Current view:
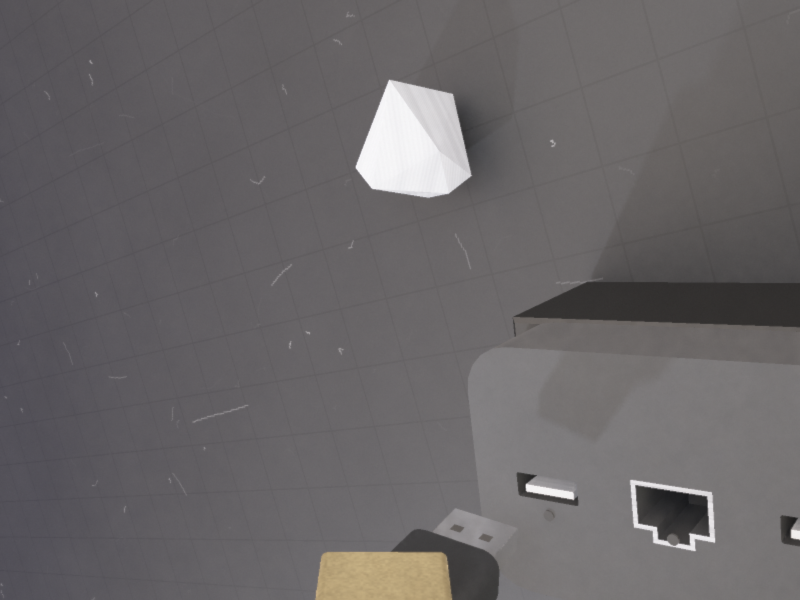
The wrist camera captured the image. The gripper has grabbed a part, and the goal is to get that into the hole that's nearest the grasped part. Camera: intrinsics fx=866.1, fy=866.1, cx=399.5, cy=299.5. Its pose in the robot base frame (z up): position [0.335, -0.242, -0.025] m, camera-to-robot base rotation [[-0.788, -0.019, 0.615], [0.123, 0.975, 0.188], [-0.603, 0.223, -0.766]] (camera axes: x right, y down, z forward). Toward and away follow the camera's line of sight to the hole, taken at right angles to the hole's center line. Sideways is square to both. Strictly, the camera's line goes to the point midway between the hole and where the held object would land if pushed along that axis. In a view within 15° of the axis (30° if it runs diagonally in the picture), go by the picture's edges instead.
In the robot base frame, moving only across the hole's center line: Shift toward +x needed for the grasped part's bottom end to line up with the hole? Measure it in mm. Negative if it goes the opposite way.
-4.7
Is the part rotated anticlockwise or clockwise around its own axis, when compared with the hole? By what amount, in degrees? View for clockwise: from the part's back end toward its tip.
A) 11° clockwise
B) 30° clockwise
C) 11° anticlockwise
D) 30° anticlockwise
A
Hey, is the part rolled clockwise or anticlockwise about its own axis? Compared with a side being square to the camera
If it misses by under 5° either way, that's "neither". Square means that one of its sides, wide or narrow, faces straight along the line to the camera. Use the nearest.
anticlockwise
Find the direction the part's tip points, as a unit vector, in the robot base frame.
[0.11, -0.04, -0.99]
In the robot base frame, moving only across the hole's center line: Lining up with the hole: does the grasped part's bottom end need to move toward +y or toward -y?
-y
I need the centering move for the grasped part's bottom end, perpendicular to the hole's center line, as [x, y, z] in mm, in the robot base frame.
[-4.7, -2.2, 0.0]
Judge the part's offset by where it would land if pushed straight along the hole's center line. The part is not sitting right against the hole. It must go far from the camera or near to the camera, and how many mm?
Near to the camera, by 5.0 mm.
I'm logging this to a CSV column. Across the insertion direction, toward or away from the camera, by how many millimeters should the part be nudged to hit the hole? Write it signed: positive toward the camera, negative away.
5.0
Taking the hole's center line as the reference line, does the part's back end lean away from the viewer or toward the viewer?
toward
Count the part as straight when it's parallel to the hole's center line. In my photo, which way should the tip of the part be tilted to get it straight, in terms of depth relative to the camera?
Toward the camera
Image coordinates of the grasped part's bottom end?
[485, 528]
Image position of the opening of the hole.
[546, 488]
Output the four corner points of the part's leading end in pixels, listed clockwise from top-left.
[454, 507], [518, 527], [517, 550], [454, 529]
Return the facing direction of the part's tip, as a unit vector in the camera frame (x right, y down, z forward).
[0.51, -0.26, 0.82]
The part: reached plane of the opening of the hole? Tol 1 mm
no
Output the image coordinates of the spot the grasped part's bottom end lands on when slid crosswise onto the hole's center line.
[507, 521]
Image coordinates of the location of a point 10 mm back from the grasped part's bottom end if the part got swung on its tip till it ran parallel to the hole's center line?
[453, 554]
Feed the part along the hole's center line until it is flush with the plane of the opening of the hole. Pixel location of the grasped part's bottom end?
[525, 496]
